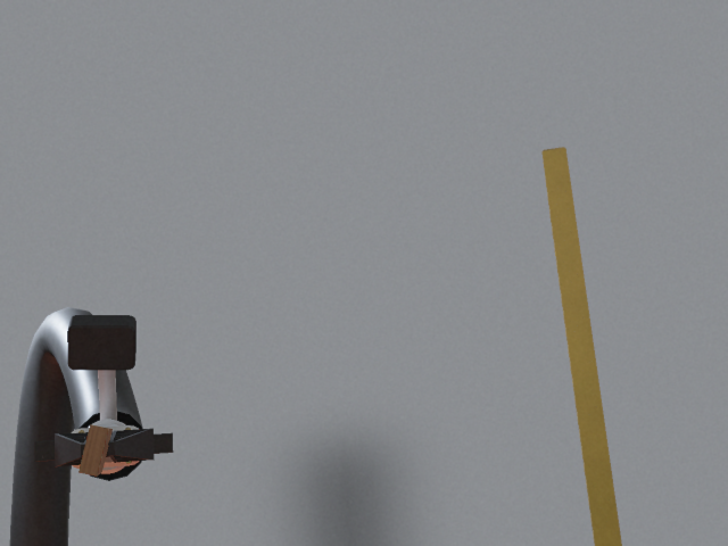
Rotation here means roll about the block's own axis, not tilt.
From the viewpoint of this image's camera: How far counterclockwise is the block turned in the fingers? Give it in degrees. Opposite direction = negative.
-15
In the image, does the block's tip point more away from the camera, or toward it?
toward
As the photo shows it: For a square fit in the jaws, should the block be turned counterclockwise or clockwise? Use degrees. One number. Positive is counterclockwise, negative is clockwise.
+15
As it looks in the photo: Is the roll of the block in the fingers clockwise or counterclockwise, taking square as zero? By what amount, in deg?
clockwise, 15°
